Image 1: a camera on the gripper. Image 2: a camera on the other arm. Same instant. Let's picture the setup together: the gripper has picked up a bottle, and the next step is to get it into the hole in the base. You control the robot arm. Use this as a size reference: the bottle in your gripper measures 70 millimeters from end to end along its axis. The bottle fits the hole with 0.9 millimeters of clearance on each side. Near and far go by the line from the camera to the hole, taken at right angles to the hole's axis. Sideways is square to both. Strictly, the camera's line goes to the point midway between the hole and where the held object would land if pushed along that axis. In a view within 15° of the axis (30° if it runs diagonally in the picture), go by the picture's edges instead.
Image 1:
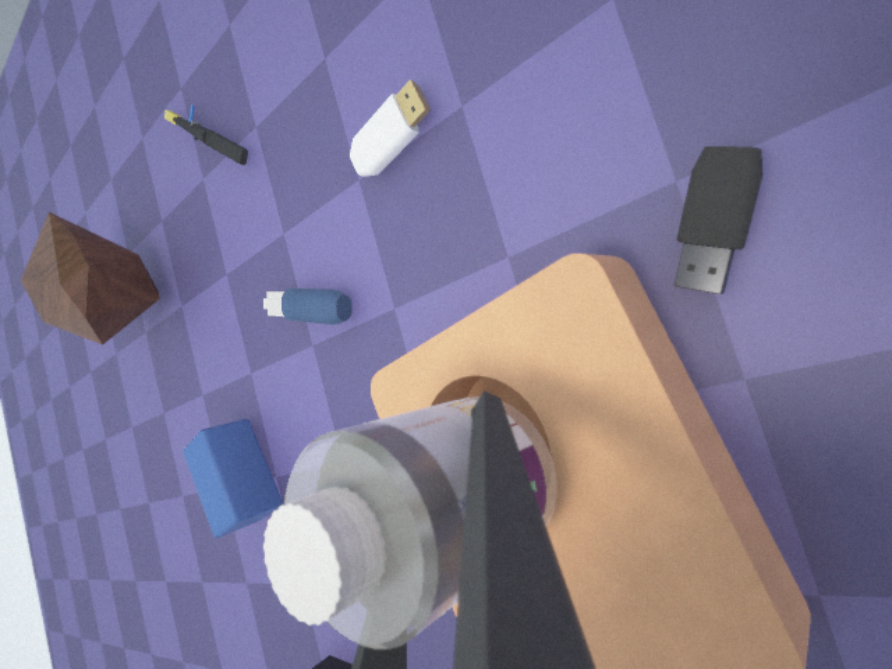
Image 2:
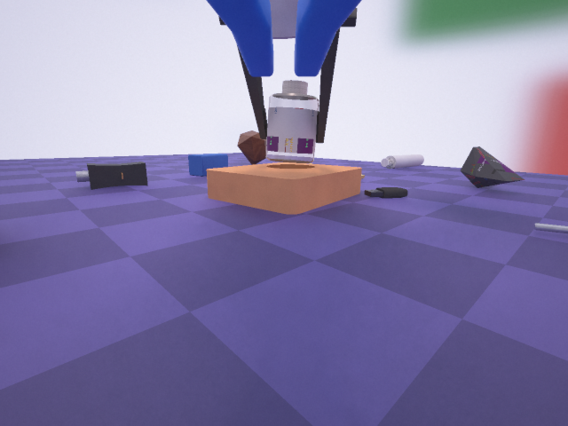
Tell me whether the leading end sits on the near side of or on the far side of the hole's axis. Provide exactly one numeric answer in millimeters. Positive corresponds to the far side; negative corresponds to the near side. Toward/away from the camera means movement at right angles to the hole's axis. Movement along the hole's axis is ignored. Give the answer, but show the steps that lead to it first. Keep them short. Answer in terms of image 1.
Image 1: leading end at (488, 471), hole at (482, 450)
Image 2: leading end at (289, 160), hole at (290, 166)
Let g be the gap along the axis, d the offset away from image 1's camera, and s the offset downward in image 1
s ≈ 6.4 mm
In image 1 it looks 1.1 mm out along the axis: 0.61 g + 0.79 d - 0.02 s = 1.1
In image 2 it looks 5.1 mm out along the axis: 1.0 g + 0.05 d - 0.08 s = 5.1
Solving: g = 5.8 mm, d = -2.9 mm
=> -2.9
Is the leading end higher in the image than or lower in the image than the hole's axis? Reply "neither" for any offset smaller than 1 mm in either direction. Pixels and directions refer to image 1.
lower
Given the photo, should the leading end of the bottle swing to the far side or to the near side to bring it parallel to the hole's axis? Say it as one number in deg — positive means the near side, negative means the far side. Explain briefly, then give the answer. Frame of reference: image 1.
If it were straight, the bottle would be seen about 38° from end-on
It's seen about 36° from end-on
Its back end leans 38 - 36 = 2° to the near side, so its leading end points to the far side
=> 2
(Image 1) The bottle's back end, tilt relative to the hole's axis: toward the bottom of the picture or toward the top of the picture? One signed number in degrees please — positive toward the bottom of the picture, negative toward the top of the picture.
-2
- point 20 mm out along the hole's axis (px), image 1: (444, 468)
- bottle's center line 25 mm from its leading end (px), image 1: (438, 495)
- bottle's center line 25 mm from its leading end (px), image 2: (291, 134)
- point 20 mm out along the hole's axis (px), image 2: (291, 145)
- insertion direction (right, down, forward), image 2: [-0.01, 0.97, 0.25]
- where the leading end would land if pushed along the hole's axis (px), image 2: (289, 167)
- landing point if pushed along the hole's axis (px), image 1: (498, 465)
